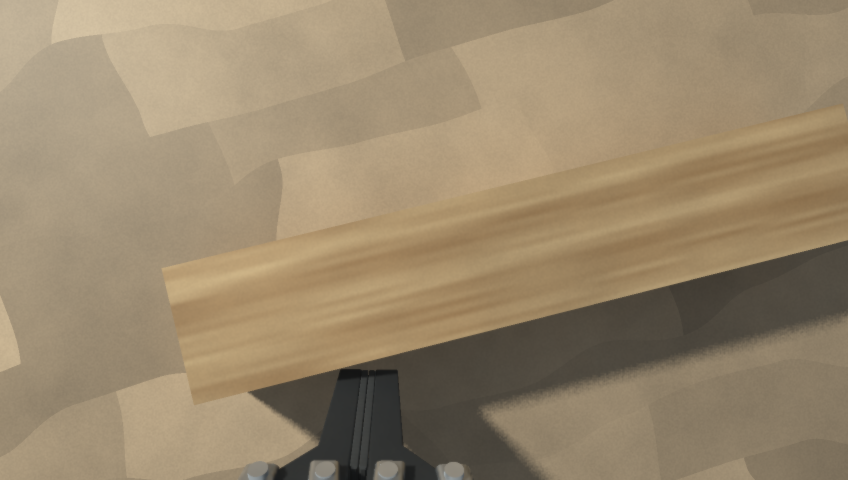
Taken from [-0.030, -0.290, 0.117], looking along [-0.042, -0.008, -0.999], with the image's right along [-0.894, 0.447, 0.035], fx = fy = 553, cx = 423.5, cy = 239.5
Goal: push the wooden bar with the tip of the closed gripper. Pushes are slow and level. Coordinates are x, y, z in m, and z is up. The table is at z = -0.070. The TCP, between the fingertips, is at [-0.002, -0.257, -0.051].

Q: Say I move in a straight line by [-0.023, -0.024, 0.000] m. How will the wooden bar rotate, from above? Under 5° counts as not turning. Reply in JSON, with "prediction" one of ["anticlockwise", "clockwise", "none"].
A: {"prediction": "clockwise"}
